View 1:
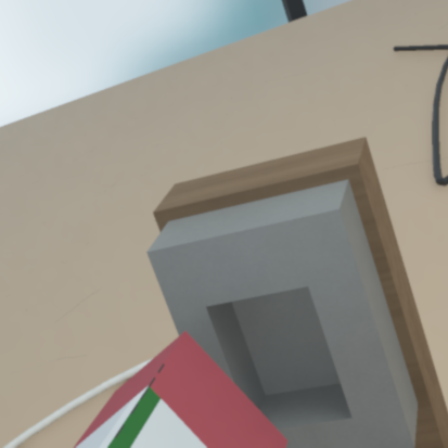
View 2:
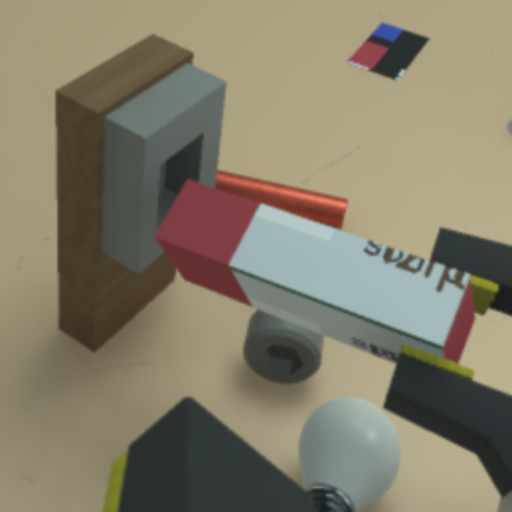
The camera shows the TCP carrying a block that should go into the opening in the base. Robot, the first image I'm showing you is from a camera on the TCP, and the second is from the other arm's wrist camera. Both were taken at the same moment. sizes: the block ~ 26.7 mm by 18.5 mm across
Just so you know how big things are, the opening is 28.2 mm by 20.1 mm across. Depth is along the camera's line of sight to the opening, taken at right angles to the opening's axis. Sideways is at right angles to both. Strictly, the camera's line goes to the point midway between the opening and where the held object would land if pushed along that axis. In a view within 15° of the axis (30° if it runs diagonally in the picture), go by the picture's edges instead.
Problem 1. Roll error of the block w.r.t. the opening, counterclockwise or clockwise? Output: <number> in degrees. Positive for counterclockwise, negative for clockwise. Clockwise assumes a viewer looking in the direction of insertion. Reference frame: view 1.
27
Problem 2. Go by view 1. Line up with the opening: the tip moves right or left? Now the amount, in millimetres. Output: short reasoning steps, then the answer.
Tip at (200, 415), opening at (279, 362)
Gap along the axis ≈ 12.4 mm
Pushed straight in, it lands at (216, 377)
Its miss has a component of 53.1 px left
Scale that way ≈ 5.31 px/mm
Offset = 53.1 / 5.31 = 10.0 mm
Answer: Right, 10.0 mm
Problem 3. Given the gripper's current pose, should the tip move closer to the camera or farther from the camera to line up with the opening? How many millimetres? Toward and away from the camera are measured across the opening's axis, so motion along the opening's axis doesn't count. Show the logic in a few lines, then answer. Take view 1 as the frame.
View 1: tip at (200, 415), opening at (279, 362)
View 2: tip at (185, 230), opening at (179, 186)
Let g be the gap along the axis, d the offset away from view 1's camera, and s the offset to the right in view 1
s ≈ -10.0 mm
In view 1 it looks 13.5 mm out along the axis: 0.55 g + 0.83 d + 0.04 s = 13.5
In view 2 it looks 7.4 mm out along the axis: 0.9 g + 0.07 d + 0.43 s = 7.4
Solving: g = 12.3 mm, d = 8.6 mm
Answer: Closer, 8.6 mm
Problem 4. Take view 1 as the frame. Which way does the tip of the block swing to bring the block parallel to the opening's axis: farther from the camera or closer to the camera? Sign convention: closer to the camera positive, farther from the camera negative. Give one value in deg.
9
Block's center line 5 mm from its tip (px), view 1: (193, 428)
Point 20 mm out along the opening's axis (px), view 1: (258, 426)
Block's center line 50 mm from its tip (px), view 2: (349, 291)
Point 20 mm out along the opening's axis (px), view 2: (235, 216)
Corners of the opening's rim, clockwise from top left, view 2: (160, 164), (203, 132), (196, 205), (155, 239)
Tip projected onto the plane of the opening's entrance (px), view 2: (151, 210)
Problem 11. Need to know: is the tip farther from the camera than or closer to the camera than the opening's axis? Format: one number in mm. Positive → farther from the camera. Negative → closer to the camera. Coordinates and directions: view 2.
-8.3
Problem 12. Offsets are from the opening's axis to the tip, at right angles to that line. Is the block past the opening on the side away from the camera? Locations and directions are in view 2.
No
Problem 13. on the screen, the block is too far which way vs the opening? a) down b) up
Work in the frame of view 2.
a
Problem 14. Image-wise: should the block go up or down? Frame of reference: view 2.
Up
